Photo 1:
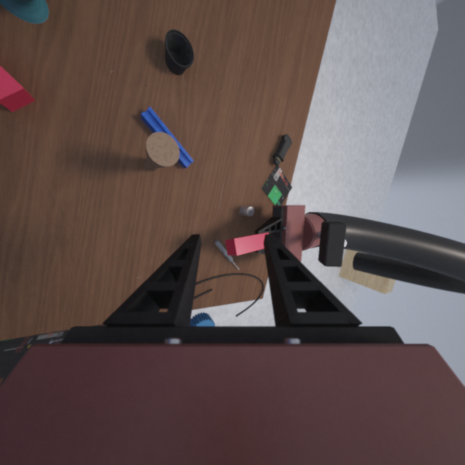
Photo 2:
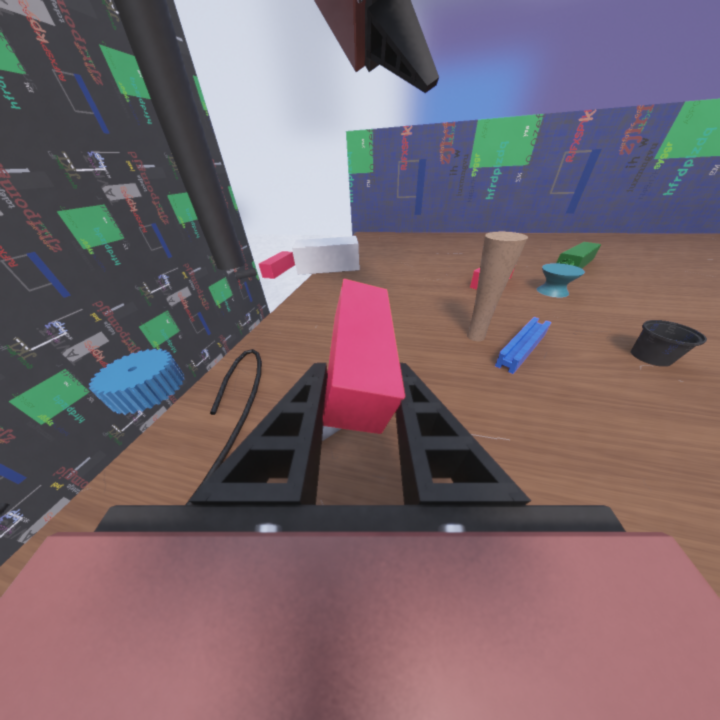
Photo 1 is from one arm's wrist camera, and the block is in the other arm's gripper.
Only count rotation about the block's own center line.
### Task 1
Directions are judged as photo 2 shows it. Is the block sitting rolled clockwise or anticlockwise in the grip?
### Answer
Clockwise
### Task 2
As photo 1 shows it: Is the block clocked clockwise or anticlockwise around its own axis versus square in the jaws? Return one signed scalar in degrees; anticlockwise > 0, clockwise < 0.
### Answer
15
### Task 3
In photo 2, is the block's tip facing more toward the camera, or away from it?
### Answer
Away
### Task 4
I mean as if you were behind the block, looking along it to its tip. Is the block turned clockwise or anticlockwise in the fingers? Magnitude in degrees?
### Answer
15° clockwise
